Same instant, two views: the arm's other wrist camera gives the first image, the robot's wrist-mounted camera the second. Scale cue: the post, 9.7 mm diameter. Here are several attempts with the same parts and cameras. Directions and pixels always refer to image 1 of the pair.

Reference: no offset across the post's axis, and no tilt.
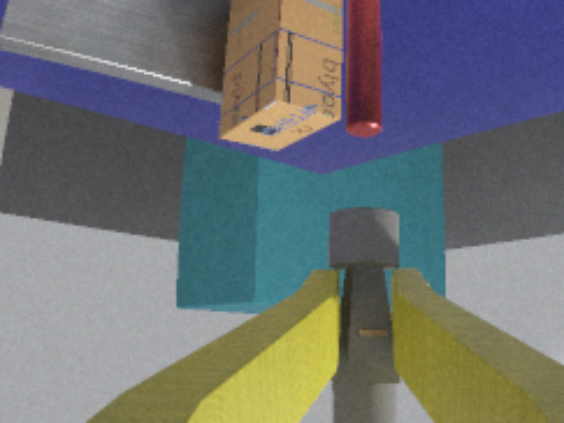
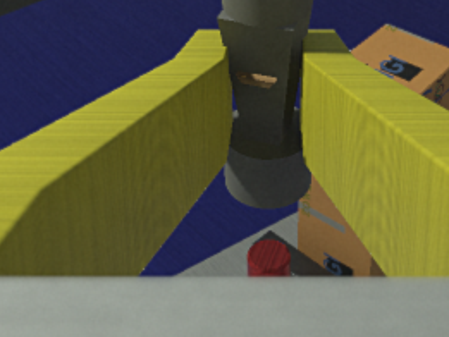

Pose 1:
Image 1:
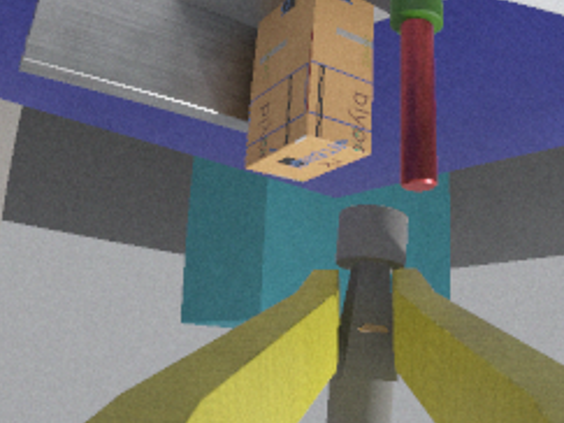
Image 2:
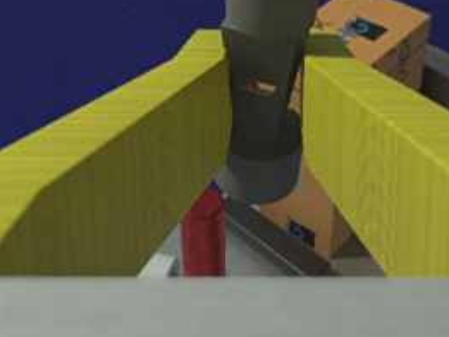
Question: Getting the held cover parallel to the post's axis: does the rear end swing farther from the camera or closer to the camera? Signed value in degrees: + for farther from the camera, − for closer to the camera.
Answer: 4
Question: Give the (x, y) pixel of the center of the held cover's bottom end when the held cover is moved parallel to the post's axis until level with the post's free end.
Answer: [374, 186]
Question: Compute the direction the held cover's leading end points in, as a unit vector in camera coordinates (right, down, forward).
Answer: [0.07, -0.96, 0.28]
